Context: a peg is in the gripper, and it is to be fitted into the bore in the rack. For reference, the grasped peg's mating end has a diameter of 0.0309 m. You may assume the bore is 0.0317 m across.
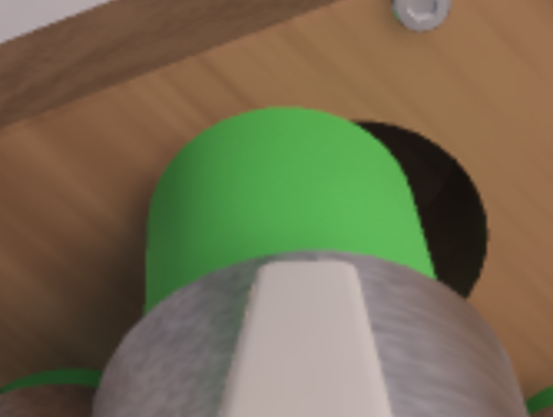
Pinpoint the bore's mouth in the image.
x=353, y=243
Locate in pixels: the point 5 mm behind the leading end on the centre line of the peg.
x=284, y=250
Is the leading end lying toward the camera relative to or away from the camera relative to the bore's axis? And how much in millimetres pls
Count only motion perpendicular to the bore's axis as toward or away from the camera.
3.2 mm toward
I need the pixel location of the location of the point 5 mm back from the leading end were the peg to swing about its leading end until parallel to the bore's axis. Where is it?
x=282, y=249
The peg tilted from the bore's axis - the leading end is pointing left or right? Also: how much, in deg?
3° left
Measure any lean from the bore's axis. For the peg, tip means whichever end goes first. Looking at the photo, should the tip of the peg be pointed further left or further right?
It should be pointed further right.
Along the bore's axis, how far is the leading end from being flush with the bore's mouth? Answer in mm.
1.0 mm
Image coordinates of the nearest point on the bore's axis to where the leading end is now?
x=353, y=248
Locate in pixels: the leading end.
x=281, y=228
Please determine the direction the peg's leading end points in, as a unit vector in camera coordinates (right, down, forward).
[-0.08, -0.51, 0.86]
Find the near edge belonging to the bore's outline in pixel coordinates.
x=346, y=120
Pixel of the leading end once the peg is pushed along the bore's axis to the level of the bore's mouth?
x=281, y=224
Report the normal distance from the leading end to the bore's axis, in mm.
8.8
